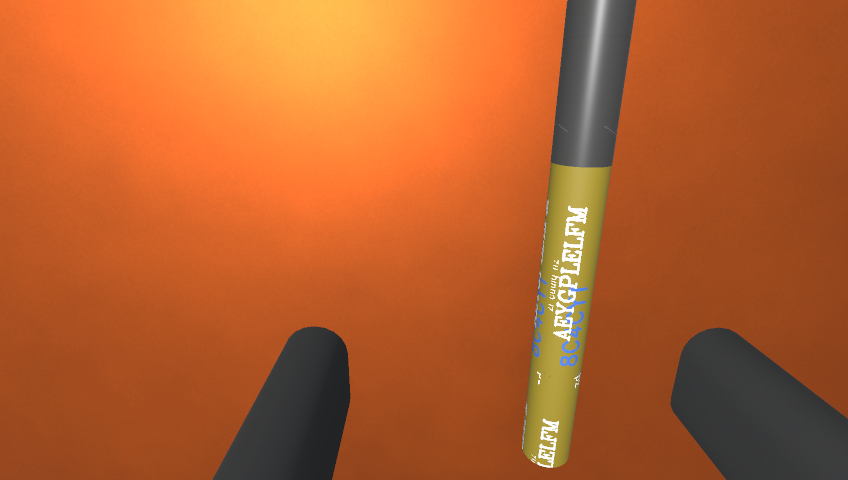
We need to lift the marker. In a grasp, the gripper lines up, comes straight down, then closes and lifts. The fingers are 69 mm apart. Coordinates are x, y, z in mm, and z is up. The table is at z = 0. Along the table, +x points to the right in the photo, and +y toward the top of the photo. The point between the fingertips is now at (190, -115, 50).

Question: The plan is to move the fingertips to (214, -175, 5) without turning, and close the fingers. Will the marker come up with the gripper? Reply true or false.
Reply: true
